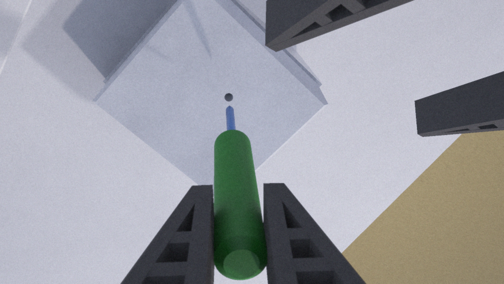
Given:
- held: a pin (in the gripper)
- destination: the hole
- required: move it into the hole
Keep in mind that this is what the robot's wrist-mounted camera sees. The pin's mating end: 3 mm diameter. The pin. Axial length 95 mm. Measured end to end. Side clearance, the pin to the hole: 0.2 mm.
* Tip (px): [229, 106]
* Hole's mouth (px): [228, 97]
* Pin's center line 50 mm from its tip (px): [233, 165]
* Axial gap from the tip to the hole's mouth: 8.5 mm
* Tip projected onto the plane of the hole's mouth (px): [229, 98]
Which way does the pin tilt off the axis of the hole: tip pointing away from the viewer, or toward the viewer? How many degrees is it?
0°
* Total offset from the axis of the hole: 0.6 mm
